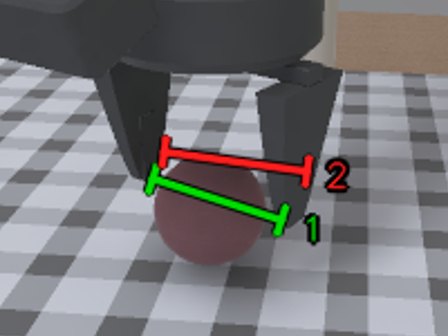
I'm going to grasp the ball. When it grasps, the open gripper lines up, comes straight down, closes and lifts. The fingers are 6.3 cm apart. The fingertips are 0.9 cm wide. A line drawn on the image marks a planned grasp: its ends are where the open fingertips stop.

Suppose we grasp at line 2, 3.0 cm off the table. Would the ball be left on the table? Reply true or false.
true
